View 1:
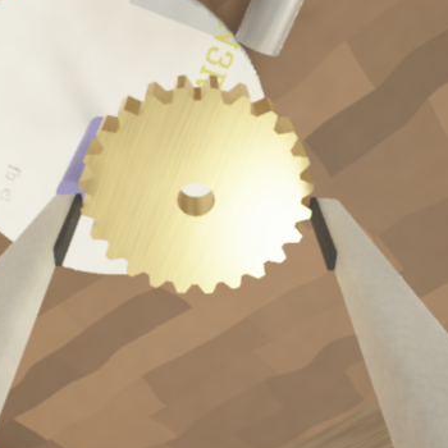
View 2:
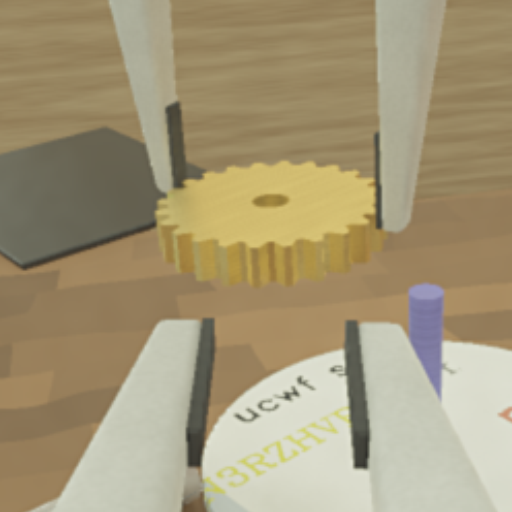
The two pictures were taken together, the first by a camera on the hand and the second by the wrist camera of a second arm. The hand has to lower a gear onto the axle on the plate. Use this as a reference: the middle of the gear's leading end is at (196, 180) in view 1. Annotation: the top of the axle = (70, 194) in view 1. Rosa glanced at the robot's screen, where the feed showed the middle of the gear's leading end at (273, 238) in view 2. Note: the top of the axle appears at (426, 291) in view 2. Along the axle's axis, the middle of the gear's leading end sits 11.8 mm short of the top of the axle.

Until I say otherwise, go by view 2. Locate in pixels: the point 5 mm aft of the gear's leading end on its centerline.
(271, 217)
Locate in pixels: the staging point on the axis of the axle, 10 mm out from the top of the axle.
(426, 251)
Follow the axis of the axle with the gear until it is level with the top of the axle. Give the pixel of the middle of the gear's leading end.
(276, 284)
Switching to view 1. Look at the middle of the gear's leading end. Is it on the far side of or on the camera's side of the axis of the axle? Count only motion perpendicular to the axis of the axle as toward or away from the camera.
camera's side
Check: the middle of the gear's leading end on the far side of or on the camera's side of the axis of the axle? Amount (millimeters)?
camera's side, 18 mm
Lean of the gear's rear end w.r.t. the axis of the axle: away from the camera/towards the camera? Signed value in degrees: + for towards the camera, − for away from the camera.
0
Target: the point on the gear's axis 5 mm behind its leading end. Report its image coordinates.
(196, 191)
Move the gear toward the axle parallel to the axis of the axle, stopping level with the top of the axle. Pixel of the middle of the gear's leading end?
(196, 159)
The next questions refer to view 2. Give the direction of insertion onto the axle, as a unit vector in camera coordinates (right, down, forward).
[0.05, 0.90, 0.42]
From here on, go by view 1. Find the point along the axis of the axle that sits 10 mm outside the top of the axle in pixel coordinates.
(62, 214)
